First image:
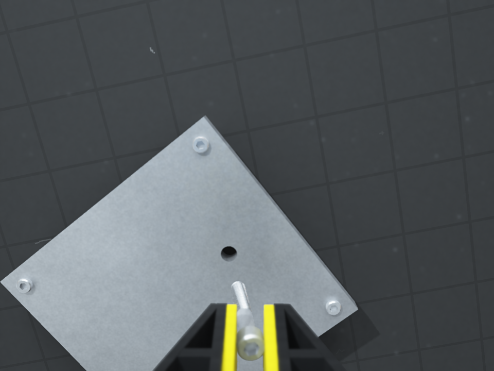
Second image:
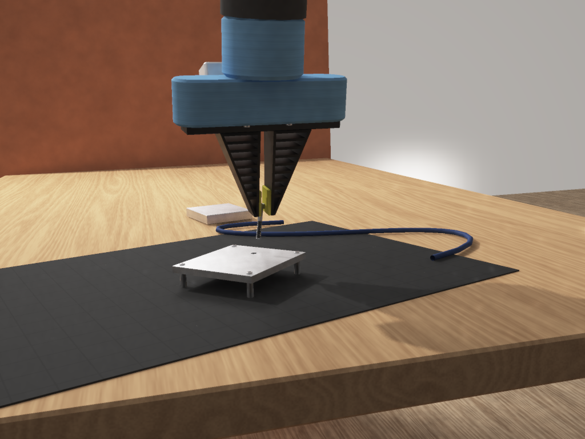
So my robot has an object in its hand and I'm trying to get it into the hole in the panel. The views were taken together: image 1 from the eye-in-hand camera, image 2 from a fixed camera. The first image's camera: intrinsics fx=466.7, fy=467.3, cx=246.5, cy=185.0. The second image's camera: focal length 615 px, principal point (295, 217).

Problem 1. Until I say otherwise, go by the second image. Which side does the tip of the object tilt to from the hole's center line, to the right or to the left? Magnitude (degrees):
Left, 7.1°

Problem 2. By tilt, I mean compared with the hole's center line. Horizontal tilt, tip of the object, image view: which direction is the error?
Left

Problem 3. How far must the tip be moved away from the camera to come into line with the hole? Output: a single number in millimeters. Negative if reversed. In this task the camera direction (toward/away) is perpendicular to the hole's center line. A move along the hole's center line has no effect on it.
3.5

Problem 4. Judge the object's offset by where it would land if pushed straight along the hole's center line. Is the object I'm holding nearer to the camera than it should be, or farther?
It's nearer than it should be.

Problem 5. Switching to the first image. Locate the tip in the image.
(238, 287)

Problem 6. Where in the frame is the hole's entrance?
(228, 253)

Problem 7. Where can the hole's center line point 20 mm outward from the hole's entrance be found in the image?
(225, 282)

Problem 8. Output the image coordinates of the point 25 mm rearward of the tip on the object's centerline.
(249, 338)

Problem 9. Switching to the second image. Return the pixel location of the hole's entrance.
(253, 253)

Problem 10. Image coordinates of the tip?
(258, 238)

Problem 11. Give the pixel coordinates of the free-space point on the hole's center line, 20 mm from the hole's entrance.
(252, 229)

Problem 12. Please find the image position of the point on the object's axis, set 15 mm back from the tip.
(259, 220)

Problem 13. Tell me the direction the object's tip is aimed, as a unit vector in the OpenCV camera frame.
[-0.09, 0.99, 0.14]

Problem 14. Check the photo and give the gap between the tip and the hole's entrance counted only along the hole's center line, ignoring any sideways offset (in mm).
13.2 mm

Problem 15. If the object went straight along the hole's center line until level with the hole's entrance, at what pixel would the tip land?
(259, 254)

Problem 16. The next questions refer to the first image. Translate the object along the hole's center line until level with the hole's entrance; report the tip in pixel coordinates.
(239, 268)

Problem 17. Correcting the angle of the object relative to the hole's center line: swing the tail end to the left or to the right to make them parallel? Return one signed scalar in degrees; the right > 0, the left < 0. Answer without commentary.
-7.3

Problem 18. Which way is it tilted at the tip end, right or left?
left
